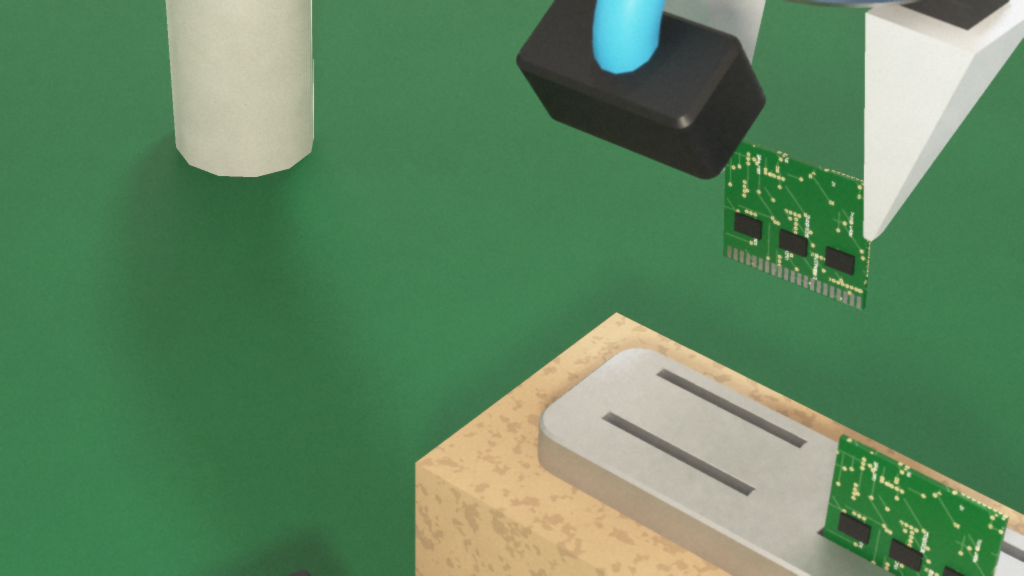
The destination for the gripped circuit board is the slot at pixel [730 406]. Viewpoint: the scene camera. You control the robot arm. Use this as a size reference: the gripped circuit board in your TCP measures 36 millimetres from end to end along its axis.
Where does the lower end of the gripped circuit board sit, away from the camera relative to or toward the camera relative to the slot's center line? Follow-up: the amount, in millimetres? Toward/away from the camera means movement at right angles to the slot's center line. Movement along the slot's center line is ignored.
away, 19 mm
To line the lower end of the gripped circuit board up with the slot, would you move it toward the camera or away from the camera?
toward
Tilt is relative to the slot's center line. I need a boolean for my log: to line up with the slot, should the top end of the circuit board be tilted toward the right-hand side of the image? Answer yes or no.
yes
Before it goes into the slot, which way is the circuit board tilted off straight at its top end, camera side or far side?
Far side
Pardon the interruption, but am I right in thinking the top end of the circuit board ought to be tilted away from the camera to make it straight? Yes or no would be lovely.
No
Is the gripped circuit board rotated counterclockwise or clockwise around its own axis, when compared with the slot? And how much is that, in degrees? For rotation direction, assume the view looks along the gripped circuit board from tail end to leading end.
clockwise, 1°
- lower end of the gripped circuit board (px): (792, 281)
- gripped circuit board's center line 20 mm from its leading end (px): (795, 215)
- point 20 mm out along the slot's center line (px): (737, 346)
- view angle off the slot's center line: 51°
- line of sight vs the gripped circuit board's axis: 57°
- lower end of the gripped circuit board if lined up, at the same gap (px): (741, 318)
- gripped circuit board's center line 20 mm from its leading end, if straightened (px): (801, 218)
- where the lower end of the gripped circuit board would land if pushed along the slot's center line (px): (780, 368)
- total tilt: 5°
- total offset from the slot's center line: 22 mm
